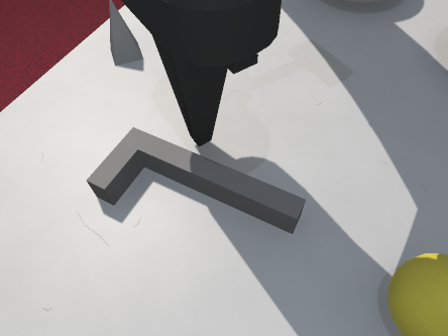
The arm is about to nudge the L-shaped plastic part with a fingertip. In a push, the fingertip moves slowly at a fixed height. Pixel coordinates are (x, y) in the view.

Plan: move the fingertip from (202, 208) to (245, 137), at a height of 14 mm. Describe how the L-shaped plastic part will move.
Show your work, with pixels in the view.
In the view, it goes mostly up.
The center of mass is at (188, 176).
The push's line passes right of the center of mass.
Pushing up, right of the center of mass, turns it counterclockwise.
Answer: It slides, and turns counterclockwise by about 45° (seen from above).
